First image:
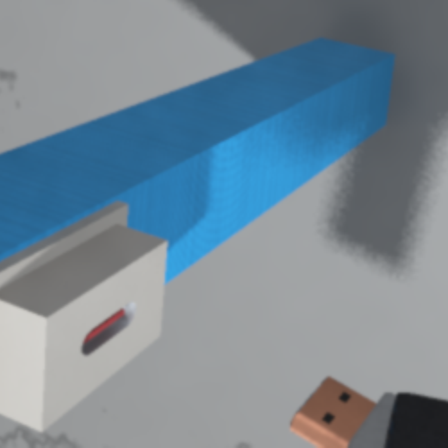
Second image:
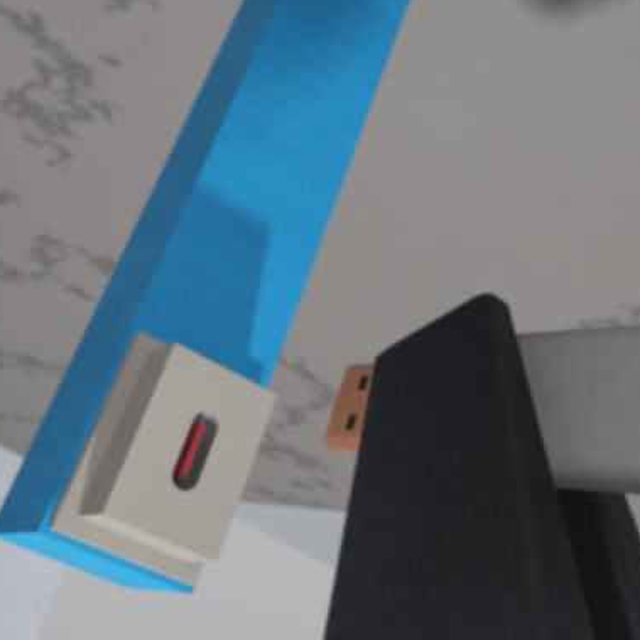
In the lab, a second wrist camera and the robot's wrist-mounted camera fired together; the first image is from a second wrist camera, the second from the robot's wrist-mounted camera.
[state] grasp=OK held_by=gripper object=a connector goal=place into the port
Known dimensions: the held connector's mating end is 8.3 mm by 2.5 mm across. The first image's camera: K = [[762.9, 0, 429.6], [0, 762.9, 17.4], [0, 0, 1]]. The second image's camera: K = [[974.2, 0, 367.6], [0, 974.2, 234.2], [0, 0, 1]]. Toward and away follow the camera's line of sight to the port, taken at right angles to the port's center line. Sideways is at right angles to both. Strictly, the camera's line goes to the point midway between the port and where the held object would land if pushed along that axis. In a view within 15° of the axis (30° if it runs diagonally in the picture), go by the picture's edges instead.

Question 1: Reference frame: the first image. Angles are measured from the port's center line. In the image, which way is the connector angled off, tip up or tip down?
Tip up
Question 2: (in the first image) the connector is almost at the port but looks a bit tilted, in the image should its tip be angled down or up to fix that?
its tip should be angled down.
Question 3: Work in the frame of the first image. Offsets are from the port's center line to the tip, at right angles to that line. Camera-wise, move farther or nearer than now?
Nearer
